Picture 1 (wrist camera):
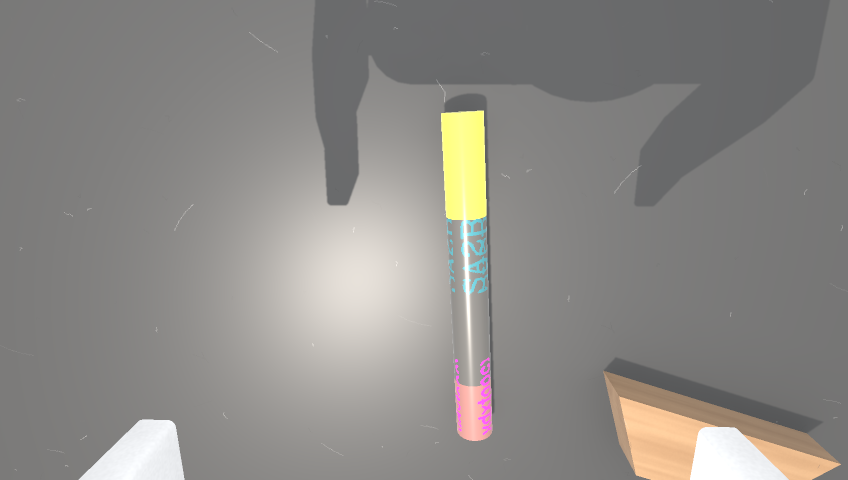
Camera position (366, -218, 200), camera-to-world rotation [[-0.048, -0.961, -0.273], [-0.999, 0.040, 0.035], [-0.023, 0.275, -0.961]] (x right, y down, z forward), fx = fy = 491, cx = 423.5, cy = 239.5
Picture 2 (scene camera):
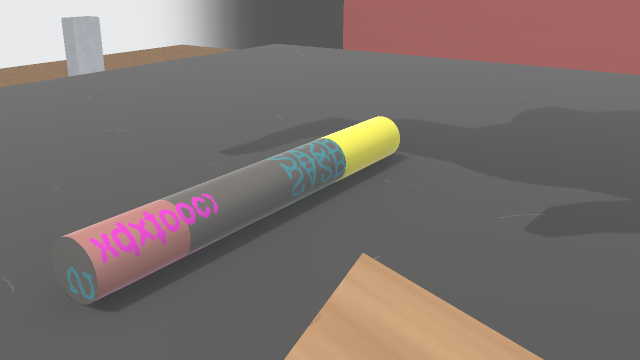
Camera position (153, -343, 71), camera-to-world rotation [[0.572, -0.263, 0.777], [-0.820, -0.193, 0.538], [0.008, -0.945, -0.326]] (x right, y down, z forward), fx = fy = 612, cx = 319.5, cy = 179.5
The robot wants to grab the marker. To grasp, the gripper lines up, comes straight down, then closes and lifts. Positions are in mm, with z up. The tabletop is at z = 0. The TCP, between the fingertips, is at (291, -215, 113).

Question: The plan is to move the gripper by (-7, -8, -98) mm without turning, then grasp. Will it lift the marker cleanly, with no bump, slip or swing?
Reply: No

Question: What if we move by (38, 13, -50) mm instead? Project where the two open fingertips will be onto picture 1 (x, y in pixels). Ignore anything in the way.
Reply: (199, 234) and (570, 236)

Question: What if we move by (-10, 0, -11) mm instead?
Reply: (209, 467) and (662, 474)
